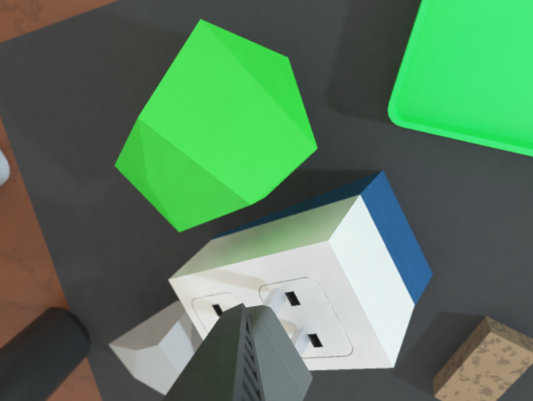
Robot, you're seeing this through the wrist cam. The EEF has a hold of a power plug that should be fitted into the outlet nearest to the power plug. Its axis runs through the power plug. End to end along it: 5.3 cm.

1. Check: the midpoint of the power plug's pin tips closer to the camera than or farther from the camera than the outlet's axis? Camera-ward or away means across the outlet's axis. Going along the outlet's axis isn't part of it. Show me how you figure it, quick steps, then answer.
Leading end at [291, 313], outlet at [303, 319]
Gap along the axis ≈ 1.9 mm
Pushed straight in, it lands at [293, 311]
Its miss has a component of 1.5 px closer to the camera
Scale that way ≈ 1.62 px/mm
Offset = 1.5 / 1.62 = 0.9 mm
Final answer: closer
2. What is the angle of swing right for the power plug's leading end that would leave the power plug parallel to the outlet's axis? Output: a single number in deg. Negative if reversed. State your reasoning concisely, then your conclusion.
Leading end at [291, 313]
30 mm back along its center line: [263, 363]
If it were straight, that would be at [261, 359]
The difference has a component of 3.4 px right
At about 2.7 px/mm, that's 3.4 / 2.7 = 1.3 mm
Its back end leans asin(1.3 / 30) = 2° that way, so its leading end points left
Final answer: 2
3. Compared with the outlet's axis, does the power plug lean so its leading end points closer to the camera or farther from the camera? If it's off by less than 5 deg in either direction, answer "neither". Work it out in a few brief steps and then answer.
If it were straight, the power plug would be seen about 45° from end-on
It's seen about 47° from end-on
Its back end leans 47 - 45 = 2° farther from the camera, so its leading end points closer to the camera
Final answer: neither
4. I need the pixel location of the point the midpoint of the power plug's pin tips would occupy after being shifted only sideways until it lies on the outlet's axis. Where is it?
[302, 322]
